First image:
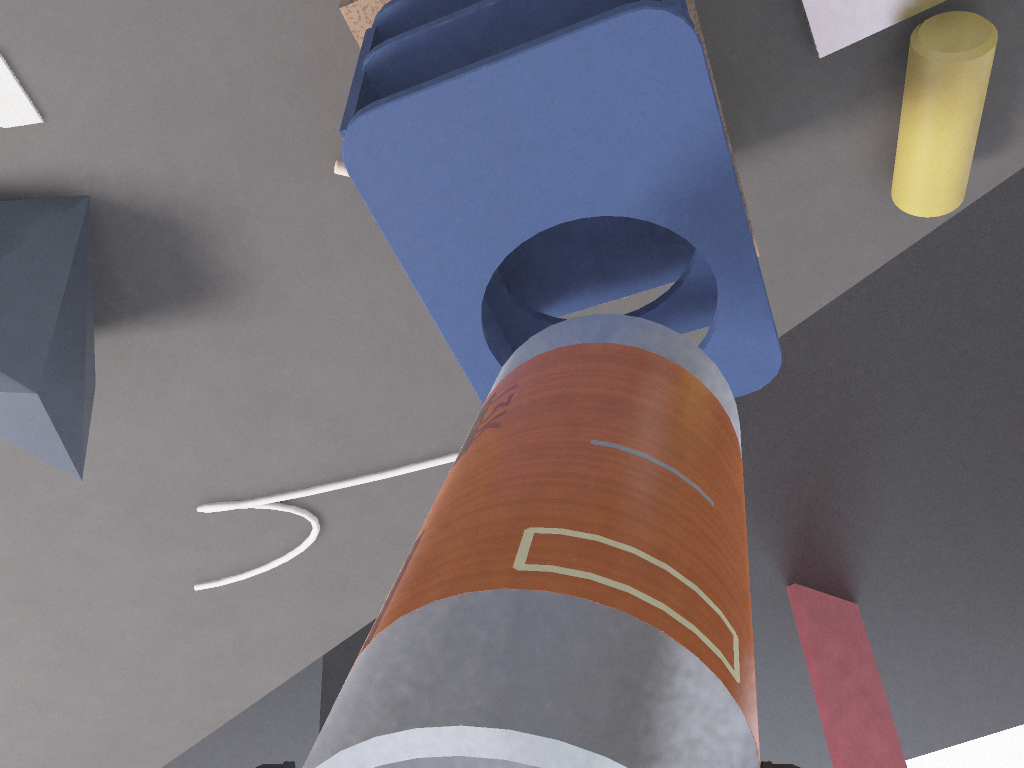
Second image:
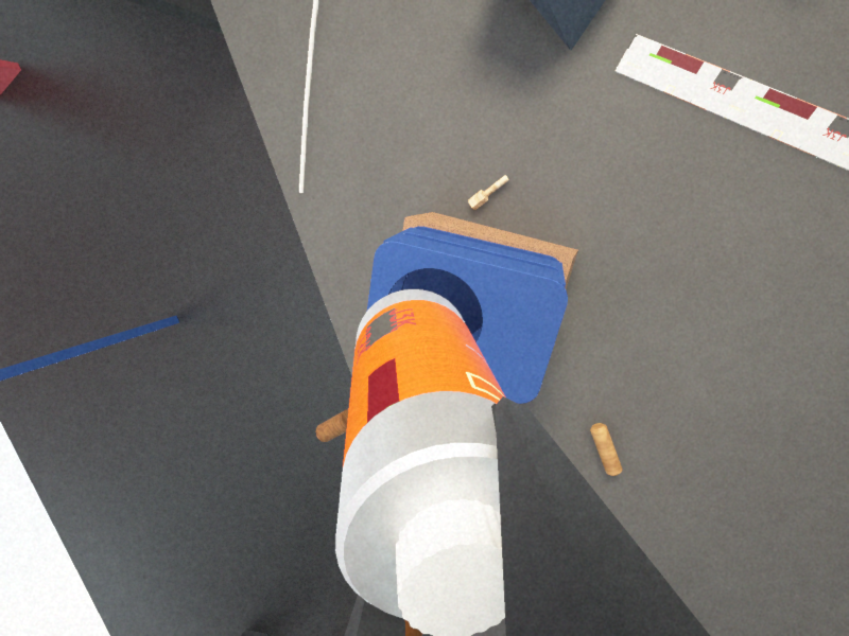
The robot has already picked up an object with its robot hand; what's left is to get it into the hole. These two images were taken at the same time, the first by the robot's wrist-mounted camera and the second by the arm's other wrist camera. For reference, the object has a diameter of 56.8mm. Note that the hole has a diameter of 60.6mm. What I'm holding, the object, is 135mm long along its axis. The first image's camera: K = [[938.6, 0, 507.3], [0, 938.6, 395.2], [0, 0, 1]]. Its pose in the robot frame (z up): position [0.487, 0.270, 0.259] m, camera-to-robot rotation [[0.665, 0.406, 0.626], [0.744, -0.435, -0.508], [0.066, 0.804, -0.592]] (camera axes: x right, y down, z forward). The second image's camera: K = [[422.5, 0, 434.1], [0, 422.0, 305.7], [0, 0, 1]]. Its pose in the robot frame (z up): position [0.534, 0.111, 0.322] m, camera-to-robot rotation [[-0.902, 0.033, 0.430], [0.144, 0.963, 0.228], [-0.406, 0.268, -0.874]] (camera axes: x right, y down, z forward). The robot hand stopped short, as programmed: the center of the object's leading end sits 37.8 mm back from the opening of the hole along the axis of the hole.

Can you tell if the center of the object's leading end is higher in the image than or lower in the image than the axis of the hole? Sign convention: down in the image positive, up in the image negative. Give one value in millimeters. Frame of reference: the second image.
-0.8
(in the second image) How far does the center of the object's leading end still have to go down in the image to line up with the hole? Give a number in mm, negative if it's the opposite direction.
0.8
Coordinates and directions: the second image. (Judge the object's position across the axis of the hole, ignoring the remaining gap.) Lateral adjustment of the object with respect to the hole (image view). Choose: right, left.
Right
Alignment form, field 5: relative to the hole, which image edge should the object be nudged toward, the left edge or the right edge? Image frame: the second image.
Right edge
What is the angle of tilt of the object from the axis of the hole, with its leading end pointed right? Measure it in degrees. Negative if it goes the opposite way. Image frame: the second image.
-22
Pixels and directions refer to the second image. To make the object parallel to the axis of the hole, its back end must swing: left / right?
left
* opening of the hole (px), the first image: (599, 317)
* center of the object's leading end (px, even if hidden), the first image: (611, 428)
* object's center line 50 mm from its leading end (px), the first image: (584, 554)
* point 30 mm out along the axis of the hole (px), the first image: (608, 399)
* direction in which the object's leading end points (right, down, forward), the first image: [0.19, -0.42, 0.89]
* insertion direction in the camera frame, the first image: [0.00, -0.70, 0.72]
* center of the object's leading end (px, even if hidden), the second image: (411, 340)
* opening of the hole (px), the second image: (432, 317)
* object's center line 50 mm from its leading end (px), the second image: (422, 390)
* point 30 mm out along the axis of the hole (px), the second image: (418, 336)
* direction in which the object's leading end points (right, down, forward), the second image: [-0.13, -0.33, 0.93]
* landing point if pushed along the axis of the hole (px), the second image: (430, 315)
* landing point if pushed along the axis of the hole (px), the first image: (599, 322)
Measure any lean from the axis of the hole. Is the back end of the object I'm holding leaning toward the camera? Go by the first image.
Yes.
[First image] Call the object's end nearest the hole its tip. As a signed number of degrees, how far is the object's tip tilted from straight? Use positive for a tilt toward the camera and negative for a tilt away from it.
-20°
